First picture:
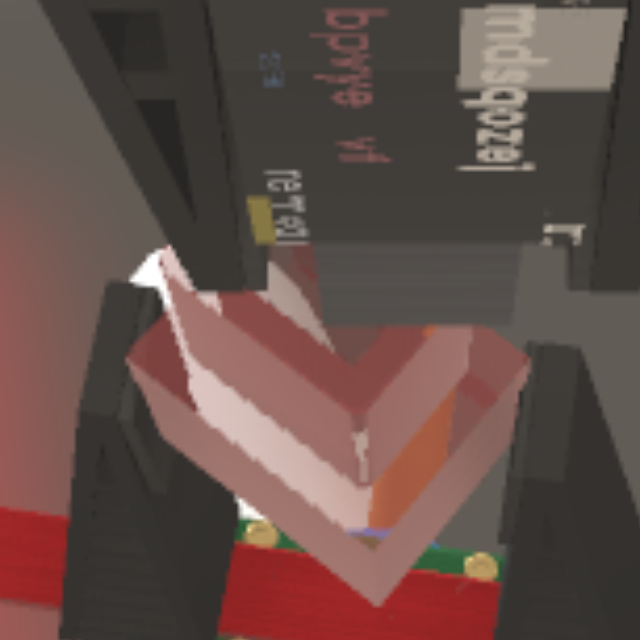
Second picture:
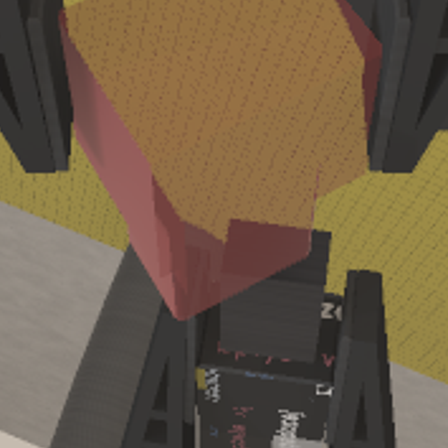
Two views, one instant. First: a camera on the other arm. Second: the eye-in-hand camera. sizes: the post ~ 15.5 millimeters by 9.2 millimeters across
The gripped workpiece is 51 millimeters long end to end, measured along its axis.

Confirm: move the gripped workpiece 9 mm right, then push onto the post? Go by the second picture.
Not yet. Turn the gripped workpiece 38° clockwise, as seen from its back end. Then make that move, and guide it straight on.
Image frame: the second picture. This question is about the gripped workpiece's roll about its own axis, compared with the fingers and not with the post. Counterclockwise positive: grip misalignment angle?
+30°
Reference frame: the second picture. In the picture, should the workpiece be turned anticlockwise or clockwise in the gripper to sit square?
clockwise
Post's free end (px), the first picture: (417,273)
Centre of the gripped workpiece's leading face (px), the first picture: (315,268)
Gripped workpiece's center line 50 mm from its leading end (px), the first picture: (337,429)
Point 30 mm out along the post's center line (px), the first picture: (417,379)
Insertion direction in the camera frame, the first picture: [0.00, -0.38, -0.92]
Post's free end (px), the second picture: (276,252)
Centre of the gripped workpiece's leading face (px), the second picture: (218,245)
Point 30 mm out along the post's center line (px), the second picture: (285,142)
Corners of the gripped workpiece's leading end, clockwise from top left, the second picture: (126,237), (256,172), (312,254), (178,324)
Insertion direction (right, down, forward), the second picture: [0.00, 0.57, 0.82]
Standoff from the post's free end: 2 mm
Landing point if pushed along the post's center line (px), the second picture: (218,250)
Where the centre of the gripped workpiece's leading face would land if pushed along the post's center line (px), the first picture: (315,261)
